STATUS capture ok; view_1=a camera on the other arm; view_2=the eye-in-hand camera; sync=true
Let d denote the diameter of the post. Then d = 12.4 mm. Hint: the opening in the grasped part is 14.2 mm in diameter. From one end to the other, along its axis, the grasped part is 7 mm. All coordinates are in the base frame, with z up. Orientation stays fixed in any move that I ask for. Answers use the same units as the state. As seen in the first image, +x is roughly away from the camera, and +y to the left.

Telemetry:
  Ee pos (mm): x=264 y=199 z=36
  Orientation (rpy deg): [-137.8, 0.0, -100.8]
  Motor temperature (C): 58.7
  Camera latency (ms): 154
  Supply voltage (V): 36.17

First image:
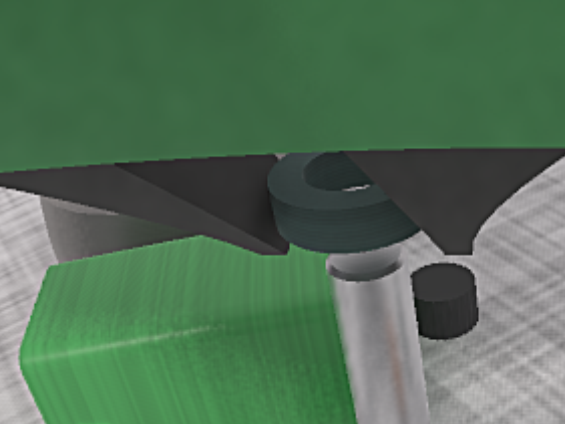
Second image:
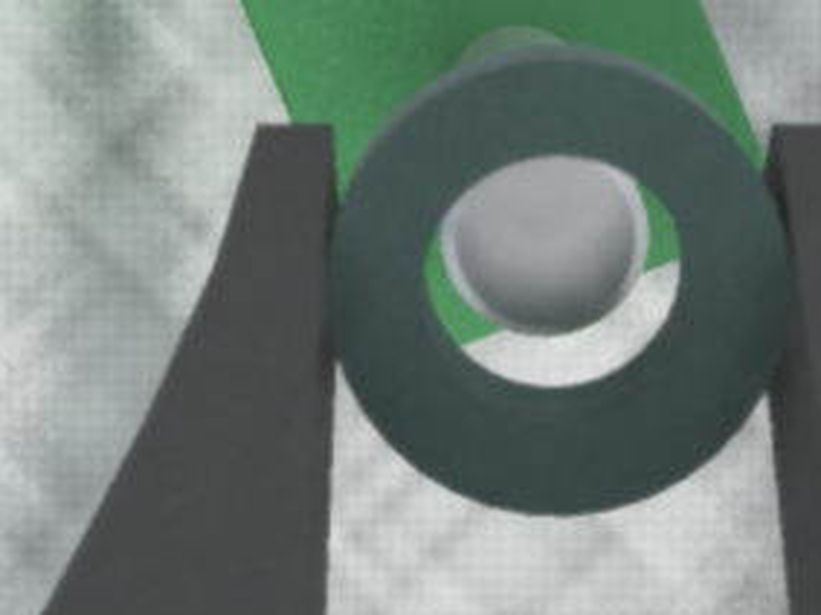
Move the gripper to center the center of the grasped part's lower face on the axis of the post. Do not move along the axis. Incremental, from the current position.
x=0 y=0 z=0
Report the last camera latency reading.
154 ms
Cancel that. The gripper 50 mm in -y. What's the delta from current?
x=0 y=-50 z=0
